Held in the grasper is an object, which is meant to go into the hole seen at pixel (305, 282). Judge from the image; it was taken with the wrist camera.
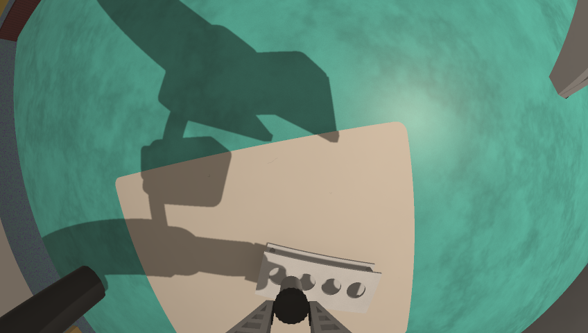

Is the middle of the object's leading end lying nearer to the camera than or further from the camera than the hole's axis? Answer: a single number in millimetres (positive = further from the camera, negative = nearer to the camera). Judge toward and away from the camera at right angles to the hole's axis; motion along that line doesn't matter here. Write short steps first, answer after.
Leading end at (291, 285), hole at (305, 282)
Gap along the axis ≈ 23.4 mm
Pushed straight in, it lands at (292, 271)
Its miss has a component of 10.4 px nearer to the camera
Scale that way ≈ 1.03 px/mm
Offset = 10.4 / 1.03 = 10.1 mm
Answer: -10.1
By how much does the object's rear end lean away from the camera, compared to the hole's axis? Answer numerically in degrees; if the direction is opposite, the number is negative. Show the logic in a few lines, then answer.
If it were straight, the object would be seen about 30° from end-on
It's seen about 17° from end-on
Its rear end leans 30 - 17 = 13° nearer to the camera, so its leading end points further from the camera
Answer: -13
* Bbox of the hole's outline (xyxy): [295, 273, 315, 290]
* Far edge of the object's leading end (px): (291, 293)
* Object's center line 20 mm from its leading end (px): (291, 293)
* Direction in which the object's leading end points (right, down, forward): [0.01, 0.21, 0.98]
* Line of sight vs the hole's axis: 29 degrees
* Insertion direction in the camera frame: [0.05, 0.00, 1.00]
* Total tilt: 13 degrees
